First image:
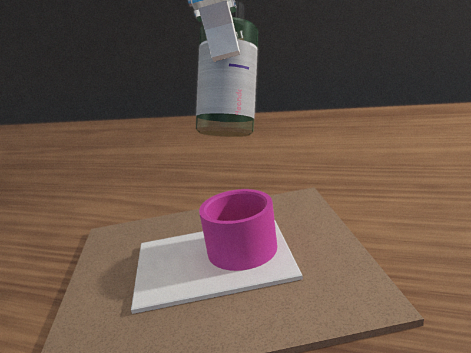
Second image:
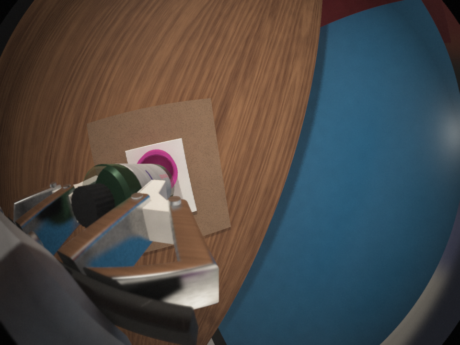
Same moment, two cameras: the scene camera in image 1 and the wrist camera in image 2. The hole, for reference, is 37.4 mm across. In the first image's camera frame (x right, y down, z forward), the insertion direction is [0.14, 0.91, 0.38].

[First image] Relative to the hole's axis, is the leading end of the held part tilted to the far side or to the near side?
near side

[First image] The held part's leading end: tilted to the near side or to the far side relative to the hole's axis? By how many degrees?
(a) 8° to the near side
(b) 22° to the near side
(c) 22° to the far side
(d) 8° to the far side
b

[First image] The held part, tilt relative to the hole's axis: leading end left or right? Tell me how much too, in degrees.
11° left

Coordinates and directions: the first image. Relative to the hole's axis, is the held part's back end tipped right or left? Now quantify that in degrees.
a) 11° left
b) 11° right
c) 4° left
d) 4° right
b
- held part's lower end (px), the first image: [224, 134]
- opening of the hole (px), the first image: [235, 205]
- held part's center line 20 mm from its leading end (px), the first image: [226, 99]
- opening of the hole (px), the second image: [156, 173]
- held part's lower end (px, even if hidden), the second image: [155, 185]
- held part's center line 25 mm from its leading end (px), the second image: [139, 190]
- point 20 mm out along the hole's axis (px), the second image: [155, 178]
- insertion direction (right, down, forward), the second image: [-0.40, -0.19, 0.90]
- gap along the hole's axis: 46.3 mm
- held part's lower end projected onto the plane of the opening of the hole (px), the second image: [155, 173]
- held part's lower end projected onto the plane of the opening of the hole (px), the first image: [235, 204]
